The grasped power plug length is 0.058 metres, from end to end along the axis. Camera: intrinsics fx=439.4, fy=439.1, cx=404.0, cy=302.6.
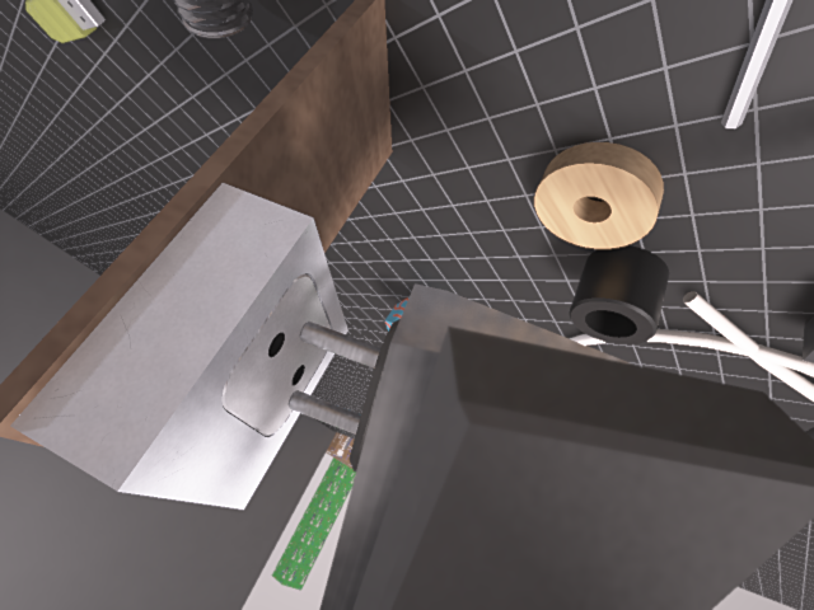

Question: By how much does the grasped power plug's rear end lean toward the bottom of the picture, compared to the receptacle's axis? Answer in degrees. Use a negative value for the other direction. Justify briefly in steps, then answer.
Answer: Tip at [297, 366]
10 mm back along its center line: [340, 382]
If it were straight, that would be at [338, 385]
The difference has a component of 3.8 px toward the top of the picture
At about 4.87 px/mm, that's 3.8 / 4.87 = 0.8 mm
Its rear end leans asin(0.8 / 10) = 5° that way, so its tip points toward the bottom of the picture
Answer: -5

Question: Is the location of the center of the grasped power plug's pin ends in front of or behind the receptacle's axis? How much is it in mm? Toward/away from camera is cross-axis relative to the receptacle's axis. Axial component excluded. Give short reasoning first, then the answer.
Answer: Tip at [297, 366], receptacle at [288, 361]
Gap along the axis ≈ 2.8 mm
Pushed straight in, it lands at [286, 360]
Its miss has a component of 2.0 px toward the viewer
Scale that way ≈ 1.8 px/mm
Offset = 2.0 / 1.8 = 1.1 mm
Answer: 1.1 mm in front

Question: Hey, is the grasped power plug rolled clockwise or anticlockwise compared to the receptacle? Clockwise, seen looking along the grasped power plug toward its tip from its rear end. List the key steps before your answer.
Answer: Across its tip, its midline runs from [290, 405] to [304, 321]
Matched to the receptacle, that would run from [304, 380] to [287, 347]
So it's rolled about 35° clockwise
Answer: clockwise

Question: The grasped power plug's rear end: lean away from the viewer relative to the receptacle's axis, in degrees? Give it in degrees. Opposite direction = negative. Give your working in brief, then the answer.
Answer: If it were straight, the grasped power plug would be seen about 69° from end-on
It's seen about 75° from end-on
Its rear end leans 75 - 69 = 6° away from the viewer, so its tip points toward the viewer
Answer: 6

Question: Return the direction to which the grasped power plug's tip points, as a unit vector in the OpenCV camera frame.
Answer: [-0.94, -0.33, 0.10]

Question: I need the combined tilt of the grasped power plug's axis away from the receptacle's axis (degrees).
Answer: 7
